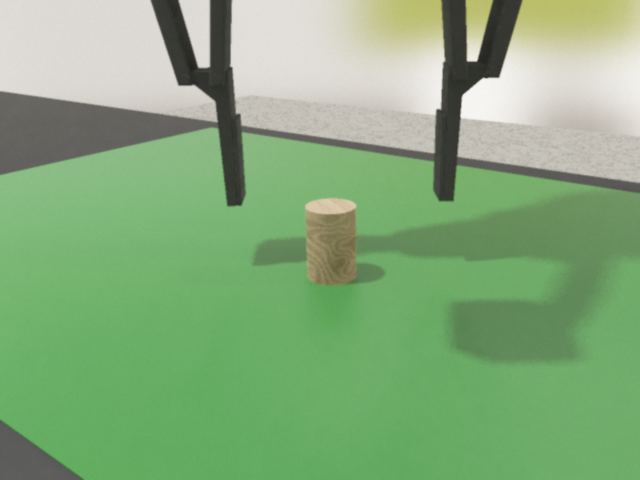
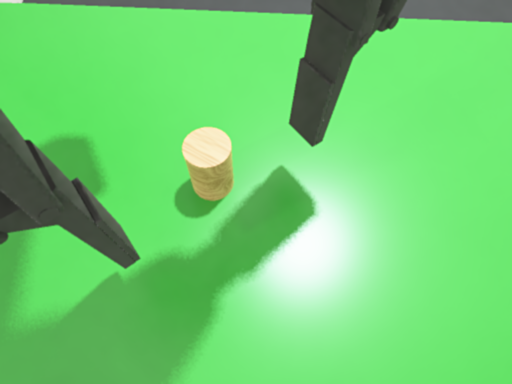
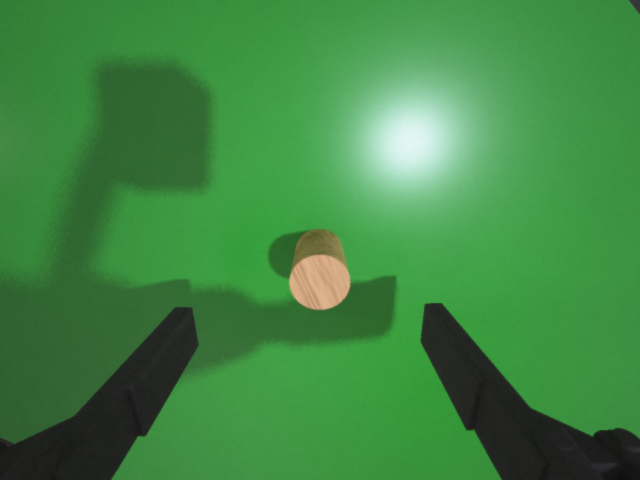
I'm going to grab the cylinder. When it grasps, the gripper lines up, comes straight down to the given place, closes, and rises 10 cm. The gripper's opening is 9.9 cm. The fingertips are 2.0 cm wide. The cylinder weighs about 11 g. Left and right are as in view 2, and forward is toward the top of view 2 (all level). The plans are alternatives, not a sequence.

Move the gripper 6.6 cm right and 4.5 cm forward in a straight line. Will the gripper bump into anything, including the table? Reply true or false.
false

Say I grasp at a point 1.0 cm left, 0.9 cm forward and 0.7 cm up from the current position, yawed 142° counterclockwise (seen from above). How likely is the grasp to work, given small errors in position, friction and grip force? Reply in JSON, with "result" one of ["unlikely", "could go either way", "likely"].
{"result": "unlikely"}

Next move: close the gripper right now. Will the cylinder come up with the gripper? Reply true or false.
false

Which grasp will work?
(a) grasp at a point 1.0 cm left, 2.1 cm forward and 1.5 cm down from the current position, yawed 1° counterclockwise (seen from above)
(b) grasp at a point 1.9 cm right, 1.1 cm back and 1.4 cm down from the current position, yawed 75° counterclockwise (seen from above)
(a)

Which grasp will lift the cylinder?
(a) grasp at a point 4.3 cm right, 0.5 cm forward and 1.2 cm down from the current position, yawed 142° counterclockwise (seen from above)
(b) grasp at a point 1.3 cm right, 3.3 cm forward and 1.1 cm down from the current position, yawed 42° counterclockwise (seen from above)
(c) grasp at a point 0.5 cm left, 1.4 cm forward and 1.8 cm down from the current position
(c)
